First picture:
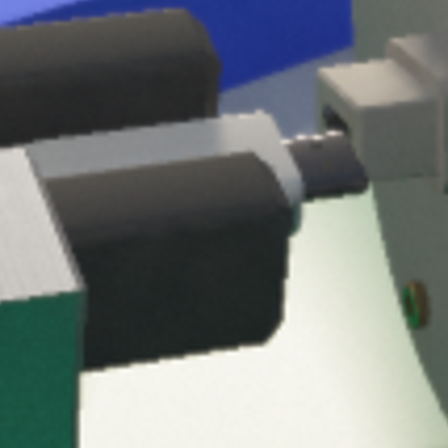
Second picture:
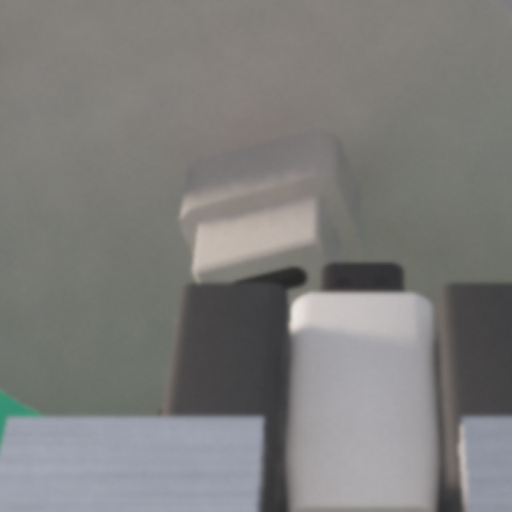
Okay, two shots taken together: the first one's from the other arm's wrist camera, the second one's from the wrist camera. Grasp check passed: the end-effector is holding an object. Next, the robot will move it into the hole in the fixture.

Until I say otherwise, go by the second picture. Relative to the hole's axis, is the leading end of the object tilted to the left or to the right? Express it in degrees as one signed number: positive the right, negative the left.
0
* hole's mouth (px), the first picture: (336,126)
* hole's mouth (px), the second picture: (267,284)
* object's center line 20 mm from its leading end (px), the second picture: (362,410)

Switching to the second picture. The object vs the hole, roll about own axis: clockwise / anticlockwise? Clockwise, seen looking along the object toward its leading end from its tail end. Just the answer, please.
clockwise

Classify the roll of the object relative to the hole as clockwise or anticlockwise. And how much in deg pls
18 deg clockwise
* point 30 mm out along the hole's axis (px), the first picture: (30,166)
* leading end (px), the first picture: (355,162)
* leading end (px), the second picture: (362,270)
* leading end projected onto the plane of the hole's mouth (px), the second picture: (362,261)

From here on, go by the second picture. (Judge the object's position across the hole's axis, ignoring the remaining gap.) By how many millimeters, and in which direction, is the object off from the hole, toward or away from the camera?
3.4 mm toward the camera

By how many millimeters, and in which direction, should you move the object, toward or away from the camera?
3.4 mm away from the camera
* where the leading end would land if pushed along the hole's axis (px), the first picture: (369,160)

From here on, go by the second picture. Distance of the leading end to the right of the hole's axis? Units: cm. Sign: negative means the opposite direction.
0.95

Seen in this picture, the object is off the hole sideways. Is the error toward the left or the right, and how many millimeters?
Toward the right, 9.5 mm

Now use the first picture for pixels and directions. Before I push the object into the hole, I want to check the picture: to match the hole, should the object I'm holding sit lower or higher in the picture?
higher

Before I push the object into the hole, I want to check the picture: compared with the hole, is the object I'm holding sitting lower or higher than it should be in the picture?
lower
